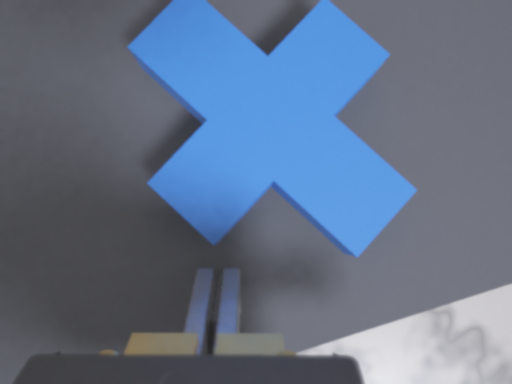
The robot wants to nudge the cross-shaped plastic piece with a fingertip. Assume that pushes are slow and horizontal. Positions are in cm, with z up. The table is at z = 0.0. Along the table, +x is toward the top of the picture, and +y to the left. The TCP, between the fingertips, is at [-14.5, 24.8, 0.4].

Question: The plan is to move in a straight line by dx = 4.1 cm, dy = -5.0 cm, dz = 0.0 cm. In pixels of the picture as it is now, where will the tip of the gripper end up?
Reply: [371, 162]

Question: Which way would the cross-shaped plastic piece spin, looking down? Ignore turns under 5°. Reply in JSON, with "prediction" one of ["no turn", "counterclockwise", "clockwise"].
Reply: {"prediction": "counterclockwise"}
